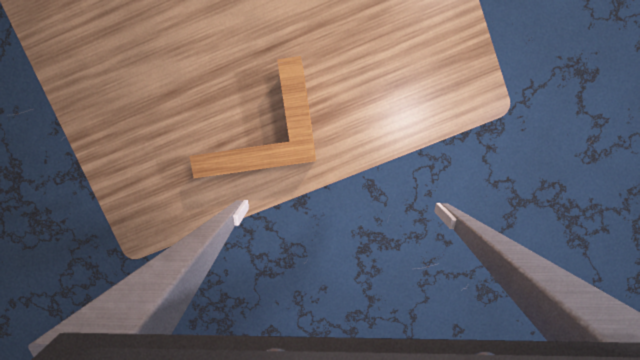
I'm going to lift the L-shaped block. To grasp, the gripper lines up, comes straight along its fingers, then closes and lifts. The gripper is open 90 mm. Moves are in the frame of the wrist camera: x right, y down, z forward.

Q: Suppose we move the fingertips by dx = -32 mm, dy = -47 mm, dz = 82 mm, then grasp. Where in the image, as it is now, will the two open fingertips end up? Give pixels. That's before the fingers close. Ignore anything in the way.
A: (239, 136) and (348, 138)

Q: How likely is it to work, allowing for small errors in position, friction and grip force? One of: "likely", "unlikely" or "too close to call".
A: too close to call

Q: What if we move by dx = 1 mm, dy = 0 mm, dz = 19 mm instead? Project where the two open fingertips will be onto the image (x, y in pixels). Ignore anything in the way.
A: (260, 200) and (420, 203)

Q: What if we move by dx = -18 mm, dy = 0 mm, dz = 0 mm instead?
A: (211, 204) and (397, 207)

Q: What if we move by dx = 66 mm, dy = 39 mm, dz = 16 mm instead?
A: (377, 272) and (541, 275)
